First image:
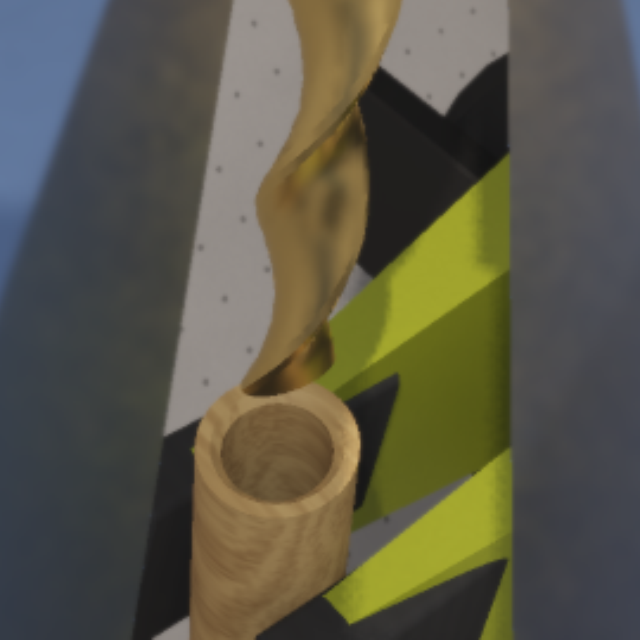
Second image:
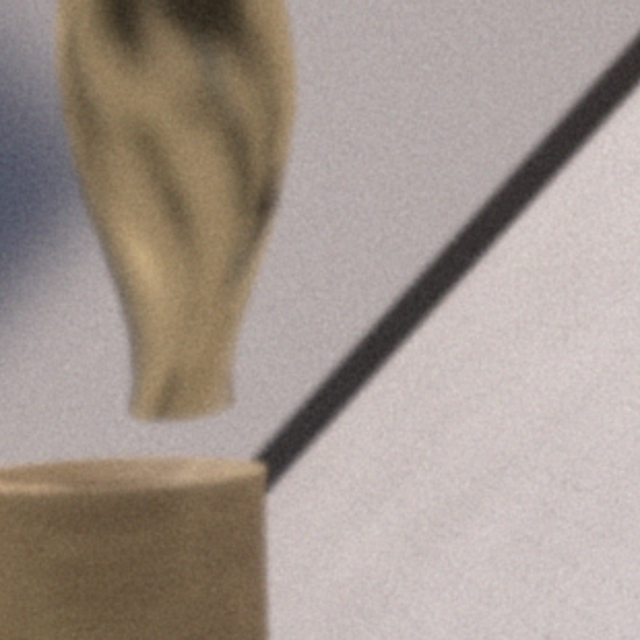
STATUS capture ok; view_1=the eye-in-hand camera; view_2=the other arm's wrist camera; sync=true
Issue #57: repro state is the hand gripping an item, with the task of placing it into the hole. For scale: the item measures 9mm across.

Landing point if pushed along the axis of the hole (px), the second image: (185, 478)
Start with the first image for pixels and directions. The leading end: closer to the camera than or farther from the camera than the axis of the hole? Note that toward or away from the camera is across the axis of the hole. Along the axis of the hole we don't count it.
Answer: Farther
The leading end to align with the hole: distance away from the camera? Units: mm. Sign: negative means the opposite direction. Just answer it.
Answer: -5
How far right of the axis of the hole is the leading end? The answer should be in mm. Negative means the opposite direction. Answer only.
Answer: 0
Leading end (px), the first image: (288, 371)
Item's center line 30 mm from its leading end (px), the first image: (328, 89)
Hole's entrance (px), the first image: (278, 443)
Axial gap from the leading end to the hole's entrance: 3 mm
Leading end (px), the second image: (182, 405)
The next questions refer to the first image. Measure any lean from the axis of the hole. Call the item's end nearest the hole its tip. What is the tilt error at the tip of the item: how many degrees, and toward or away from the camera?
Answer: 4° toward the camera
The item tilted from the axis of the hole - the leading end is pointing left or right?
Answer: Left
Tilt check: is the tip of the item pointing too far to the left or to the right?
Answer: left
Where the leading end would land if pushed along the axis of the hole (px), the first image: (286, 393)
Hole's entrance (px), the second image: (106, 471)
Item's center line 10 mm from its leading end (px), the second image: (177, 142)
